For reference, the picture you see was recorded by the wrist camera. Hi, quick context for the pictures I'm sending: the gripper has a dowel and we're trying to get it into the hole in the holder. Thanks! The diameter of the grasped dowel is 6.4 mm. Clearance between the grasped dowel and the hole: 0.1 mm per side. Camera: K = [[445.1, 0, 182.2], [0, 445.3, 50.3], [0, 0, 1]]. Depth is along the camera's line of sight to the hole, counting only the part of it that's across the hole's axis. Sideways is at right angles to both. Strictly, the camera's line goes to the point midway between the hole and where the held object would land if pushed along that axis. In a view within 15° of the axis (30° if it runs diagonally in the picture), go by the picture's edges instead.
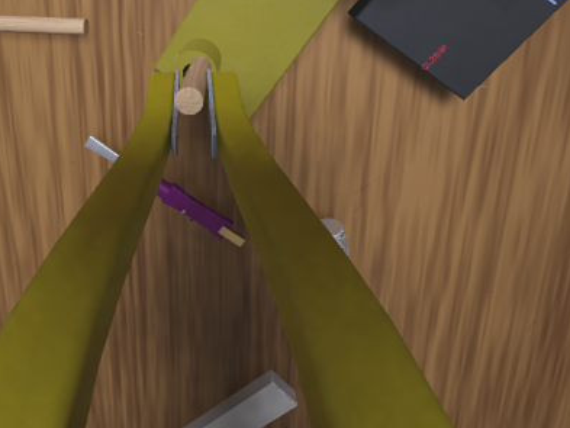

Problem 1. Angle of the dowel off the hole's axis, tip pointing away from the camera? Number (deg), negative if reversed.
+5
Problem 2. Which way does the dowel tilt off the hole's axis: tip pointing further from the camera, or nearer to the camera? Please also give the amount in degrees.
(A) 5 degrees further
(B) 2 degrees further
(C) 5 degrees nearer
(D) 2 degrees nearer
A
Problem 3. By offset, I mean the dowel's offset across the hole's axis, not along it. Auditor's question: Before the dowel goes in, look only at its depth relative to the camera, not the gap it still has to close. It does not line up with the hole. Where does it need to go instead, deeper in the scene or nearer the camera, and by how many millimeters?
Deeper in the scene, 3.4 mm
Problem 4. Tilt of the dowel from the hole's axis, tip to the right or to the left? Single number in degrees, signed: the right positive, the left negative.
-1
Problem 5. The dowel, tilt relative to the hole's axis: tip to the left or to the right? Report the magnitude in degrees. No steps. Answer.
Left, 1 degree
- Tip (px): (200, 66)
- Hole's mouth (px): (192, 73)
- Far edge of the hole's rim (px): (188, 82)
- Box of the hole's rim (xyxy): [182, 63, 203, 83]
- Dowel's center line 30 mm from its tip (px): (192, 90)
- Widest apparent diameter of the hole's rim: 21 px
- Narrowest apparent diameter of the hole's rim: 20 px
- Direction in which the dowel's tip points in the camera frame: [0.11, -0.16, 0.98]
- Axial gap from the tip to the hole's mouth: 0.05 cm
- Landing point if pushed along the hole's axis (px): (200, 66)
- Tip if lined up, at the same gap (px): (192, 74)
